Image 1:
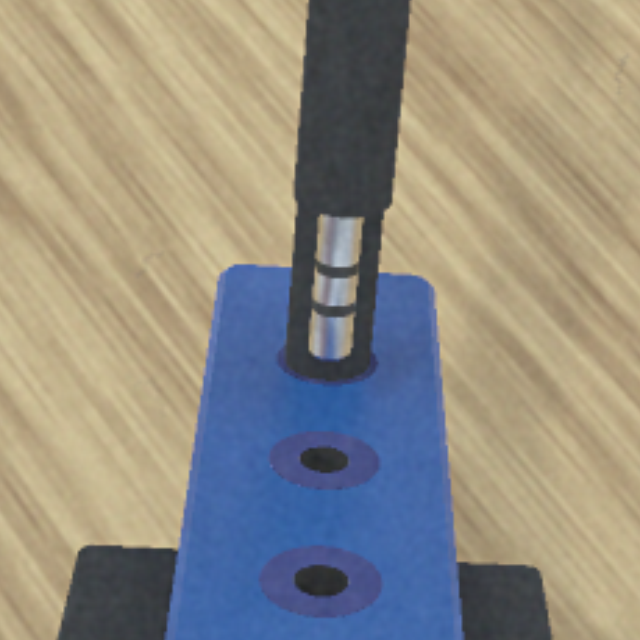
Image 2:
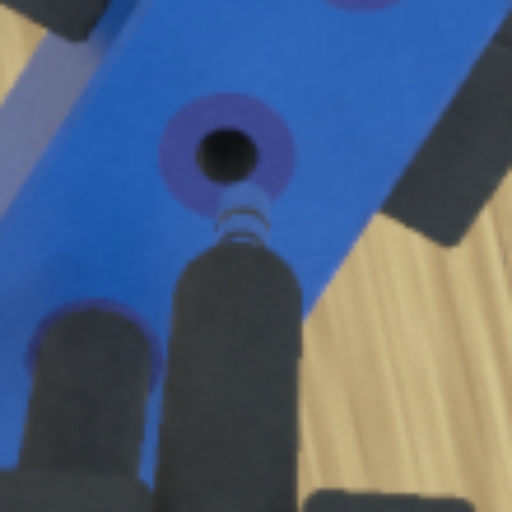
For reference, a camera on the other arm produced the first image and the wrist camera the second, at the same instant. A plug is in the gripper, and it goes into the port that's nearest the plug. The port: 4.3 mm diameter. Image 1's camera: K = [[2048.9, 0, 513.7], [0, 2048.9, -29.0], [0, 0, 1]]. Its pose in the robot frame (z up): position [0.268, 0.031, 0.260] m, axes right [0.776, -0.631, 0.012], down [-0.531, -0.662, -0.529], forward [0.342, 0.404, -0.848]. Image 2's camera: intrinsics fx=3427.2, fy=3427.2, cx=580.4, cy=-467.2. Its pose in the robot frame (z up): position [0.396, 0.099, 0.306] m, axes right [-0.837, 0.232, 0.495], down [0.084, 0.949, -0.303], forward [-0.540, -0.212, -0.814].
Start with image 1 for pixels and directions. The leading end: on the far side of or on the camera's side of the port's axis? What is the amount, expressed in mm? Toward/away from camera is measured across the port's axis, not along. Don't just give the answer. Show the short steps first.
Image 1: leading end at [329, 354], port at [324, 460]
Image 2: leading end at [244, 203], port at [227, 156]
Let g be the gap along the axis, d the offset away from image 1's camera, and s the offset to the right in image 1
s ≈ -0.4 mm
In image 1 it looks 8.5 mm out along the axis: 0.86 g + 0.51 d = 8.5
In image 2 it looks 3.0 mm out along the axis: 0.41 g + 0.8 d - 0.43 s = 3.0
Solving: g = 11.2 mm, d = -2.2 mm
Answer: 2.2 mm to the camera's side
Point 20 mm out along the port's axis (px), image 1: [343, 244]
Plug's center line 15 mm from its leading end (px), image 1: [343, 186]
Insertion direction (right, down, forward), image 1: [-0.10, 0.95, 0.29]
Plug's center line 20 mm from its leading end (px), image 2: [234, 347]
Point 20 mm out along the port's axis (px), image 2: [216, 288]
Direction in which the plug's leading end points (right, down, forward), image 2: [-0.07, -0.24, 0.97]
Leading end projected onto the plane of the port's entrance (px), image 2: [248, 133]
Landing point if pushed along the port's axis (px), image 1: [319, 473]
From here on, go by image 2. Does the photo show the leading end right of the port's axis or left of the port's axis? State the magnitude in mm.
1.4 mm right
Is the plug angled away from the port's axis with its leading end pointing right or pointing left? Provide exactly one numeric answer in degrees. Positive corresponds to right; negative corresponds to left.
0
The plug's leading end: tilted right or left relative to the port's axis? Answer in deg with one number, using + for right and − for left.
0
